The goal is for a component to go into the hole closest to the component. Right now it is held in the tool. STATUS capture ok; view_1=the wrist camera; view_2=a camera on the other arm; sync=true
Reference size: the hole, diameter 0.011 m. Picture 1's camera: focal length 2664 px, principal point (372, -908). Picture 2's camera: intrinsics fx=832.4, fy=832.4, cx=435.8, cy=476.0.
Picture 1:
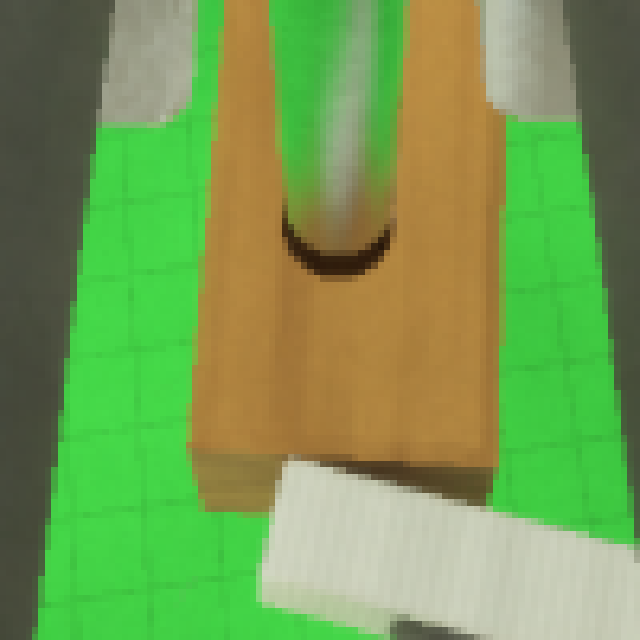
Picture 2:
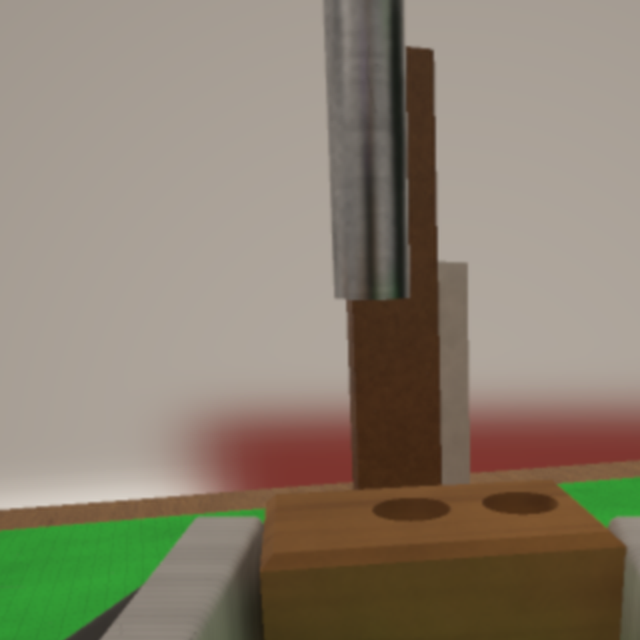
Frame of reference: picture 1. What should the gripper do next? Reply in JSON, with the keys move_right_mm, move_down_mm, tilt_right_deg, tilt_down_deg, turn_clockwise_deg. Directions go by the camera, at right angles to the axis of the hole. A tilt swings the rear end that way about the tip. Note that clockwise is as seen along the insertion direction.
{"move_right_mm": -0.2, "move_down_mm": -4.8, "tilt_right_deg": 0, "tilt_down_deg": 0, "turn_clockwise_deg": 0}
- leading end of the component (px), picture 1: (339, 194)
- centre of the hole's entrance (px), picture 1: (338, 218)
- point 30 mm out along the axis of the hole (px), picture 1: (337, 131)
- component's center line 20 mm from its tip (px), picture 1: (339, 129)
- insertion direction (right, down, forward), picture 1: [-0.01, 0.59, 0.81]
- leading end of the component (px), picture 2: (371, 297)
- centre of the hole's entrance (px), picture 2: (411, 509)
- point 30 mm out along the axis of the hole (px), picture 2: (408, 288)
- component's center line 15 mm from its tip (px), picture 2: (368, 173)
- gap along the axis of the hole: 0.0289 m
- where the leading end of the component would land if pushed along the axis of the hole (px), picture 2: (377, 511)
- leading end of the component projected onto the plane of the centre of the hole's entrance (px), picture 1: (339, 272)
